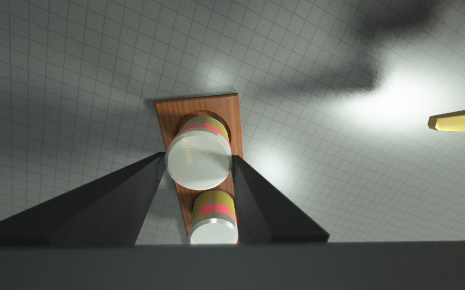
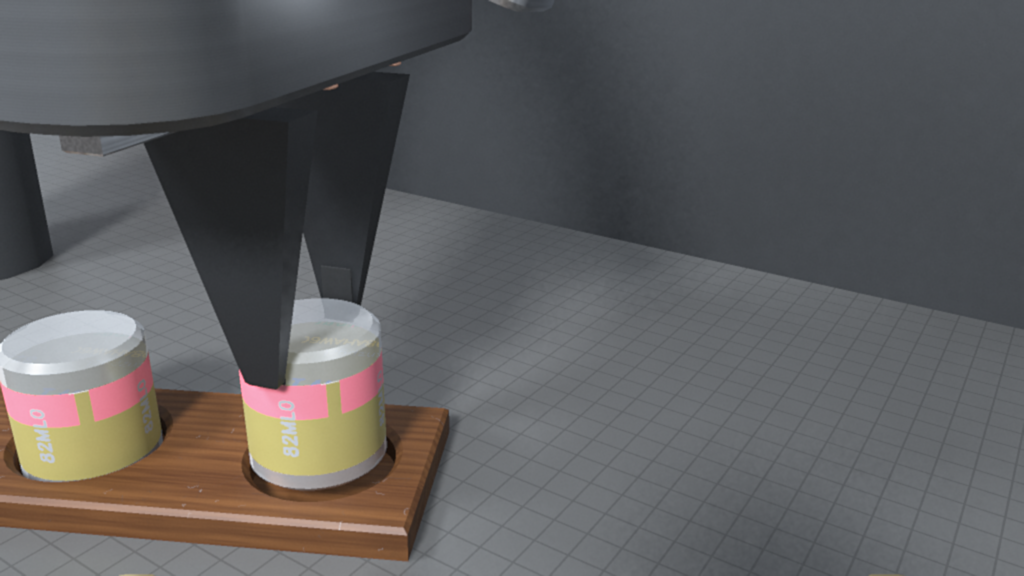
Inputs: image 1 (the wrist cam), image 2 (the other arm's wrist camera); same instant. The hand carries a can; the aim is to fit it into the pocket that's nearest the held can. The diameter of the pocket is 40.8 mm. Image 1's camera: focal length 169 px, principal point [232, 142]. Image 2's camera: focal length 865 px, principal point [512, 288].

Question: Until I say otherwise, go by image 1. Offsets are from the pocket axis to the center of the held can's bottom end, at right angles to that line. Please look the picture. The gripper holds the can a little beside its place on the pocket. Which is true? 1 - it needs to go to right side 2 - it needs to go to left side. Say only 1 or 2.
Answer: 2

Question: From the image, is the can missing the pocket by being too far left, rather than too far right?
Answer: No

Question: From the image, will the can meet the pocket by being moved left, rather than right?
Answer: Yes
